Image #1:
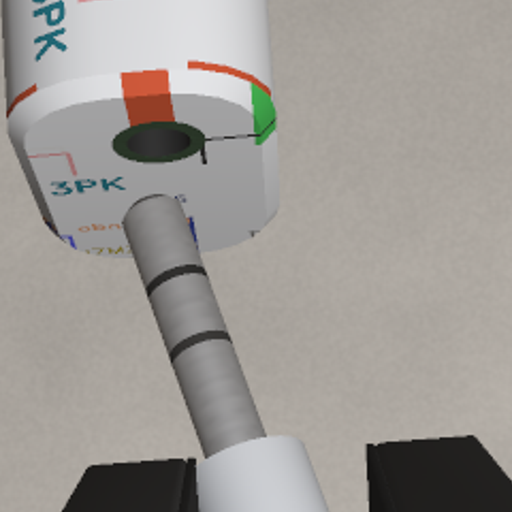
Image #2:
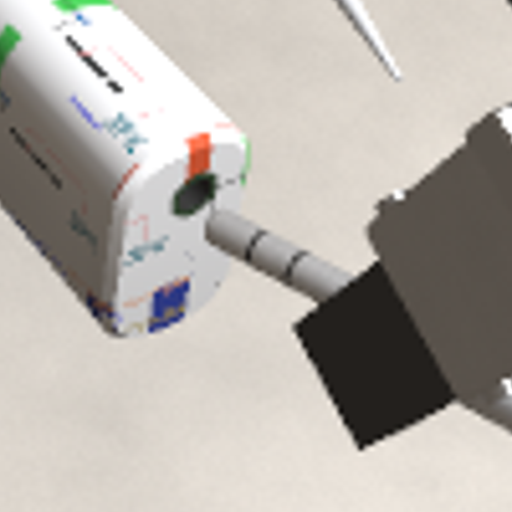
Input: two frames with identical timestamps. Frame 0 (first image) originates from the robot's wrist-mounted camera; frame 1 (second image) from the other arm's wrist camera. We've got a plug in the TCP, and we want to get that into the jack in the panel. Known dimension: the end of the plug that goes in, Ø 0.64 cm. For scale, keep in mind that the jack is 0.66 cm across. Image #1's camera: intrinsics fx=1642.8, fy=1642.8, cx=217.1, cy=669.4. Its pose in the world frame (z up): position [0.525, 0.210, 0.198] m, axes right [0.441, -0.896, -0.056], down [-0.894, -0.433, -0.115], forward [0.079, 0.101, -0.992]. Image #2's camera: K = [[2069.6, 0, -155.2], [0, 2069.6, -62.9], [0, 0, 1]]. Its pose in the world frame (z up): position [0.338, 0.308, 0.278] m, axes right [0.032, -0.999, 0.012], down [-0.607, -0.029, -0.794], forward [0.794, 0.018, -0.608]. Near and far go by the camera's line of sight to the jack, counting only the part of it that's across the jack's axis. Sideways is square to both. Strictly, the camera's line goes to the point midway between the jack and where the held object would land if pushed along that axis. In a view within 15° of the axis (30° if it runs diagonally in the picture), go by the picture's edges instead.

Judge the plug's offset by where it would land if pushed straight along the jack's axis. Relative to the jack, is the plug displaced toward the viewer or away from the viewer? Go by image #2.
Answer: Toward the viewer

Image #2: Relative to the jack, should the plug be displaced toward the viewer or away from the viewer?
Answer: Away from the viewer

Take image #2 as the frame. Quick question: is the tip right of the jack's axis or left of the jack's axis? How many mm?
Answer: 1 mm left

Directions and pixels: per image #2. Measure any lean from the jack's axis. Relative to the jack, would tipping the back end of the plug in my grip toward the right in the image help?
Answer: No
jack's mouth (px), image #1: (158, 142)
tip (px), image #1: (149, 207)
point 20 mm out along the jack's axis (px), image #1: (171, 332)
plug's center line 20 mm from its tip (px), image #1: (211, 378)
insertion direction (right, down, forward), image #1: [-0.07, -0.99, 0.12]
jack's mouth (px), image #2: (194, 194)
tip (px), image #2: (212, 223)
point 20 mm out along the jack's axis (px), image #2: (269, 274)
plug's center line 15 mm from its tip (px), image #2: (288, 264)
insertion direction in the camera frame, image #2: [-0.47, -0.54, 0.70]
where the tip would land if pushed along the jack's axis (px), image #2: (187, 197)
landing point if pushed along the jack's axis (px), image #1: (144, 143)

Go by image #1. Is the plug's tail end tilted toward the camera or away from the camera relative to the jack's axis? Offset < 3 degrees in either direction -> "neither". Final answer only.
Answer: toward
